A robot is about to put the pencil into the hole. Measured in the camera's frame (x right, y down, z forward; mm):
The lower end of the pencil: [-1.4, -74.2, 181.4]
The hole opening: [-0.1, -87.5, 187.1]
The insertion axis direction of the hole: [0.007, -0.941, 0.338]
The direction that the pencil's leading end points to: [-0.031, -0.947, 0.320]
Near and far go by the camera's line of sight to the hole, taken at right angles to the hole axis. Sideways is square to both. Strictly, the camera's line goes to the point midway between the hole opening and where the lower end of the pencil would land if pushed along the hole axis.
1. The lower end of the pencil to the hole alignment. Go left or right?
right
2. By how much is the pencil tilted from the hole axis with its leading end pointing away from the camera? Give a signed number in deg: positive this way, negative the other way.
-1.0
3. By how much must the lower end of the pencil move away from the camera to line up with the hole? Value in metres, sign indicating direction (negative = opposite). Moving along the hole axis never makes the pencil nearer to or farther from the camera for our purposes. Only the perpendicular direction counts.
0.001
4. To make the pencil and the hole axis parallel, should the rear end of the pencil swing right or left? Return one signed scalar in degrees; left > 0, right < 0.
2.1
